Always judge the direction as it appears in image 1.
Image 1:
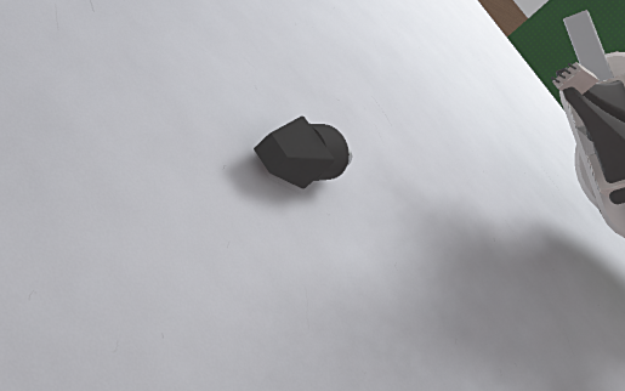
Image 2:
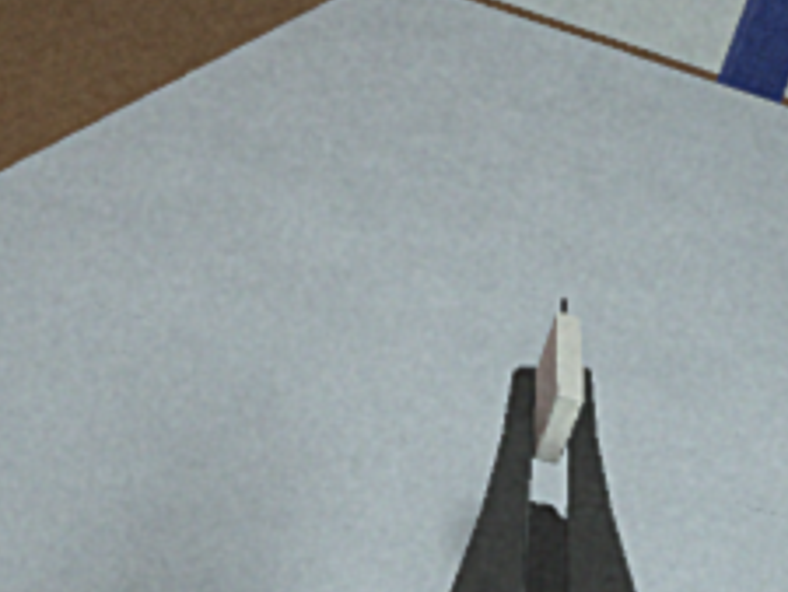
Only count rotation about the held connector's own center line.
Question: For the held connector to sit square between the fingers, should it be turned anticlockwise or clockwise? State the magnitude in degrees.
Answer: clockwise, 18.7°
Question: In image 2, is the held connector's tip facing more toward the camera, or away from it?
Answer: away
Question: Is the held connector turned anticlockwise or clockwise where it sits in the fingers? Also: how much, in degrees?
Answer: anticlockwise, 18.7°
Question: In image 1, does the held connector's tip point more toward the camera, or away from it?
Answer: toward
